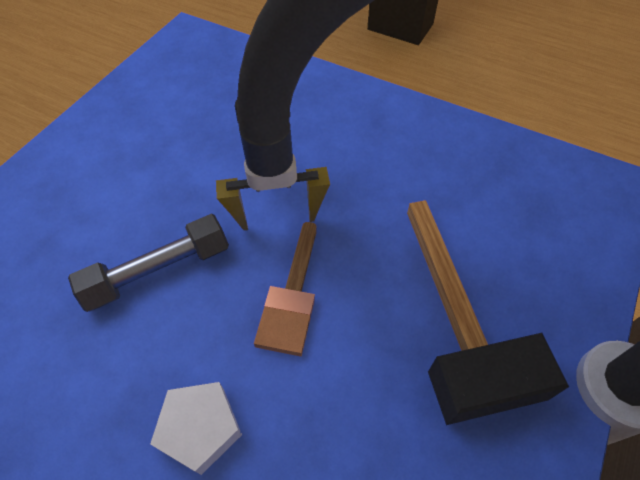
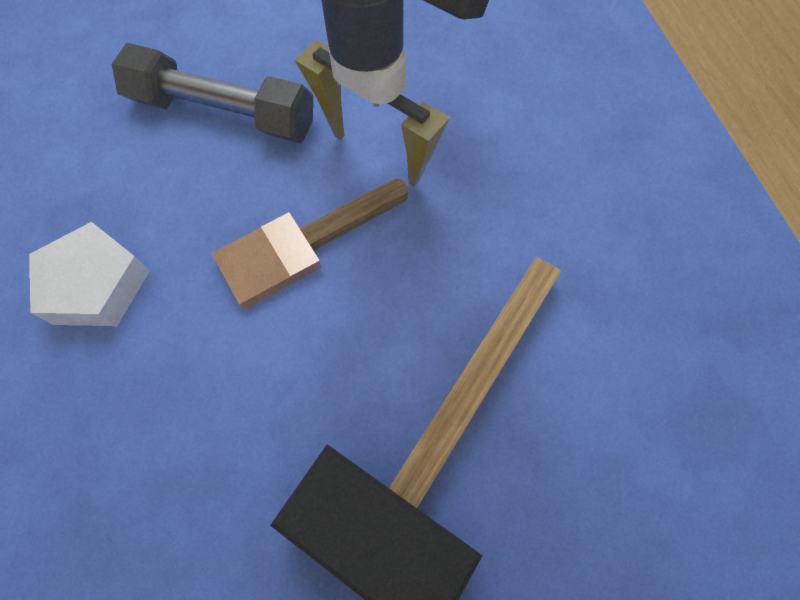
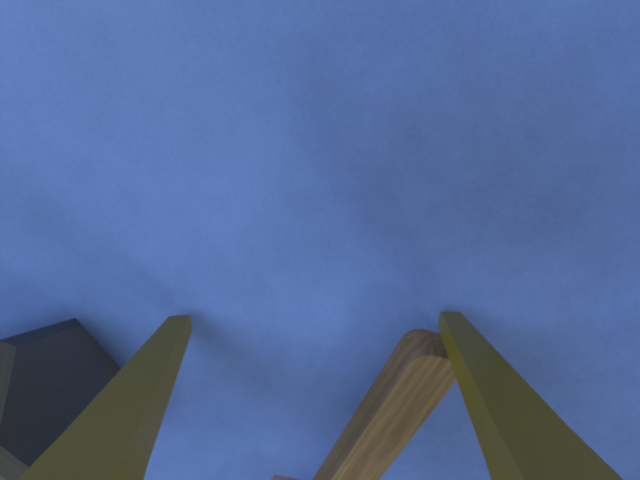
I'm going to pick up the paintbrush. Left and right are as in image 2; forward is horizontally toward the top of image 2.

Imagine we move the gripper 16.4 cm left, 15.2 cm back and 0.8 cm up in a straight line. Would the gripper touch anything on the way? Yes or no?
Yes
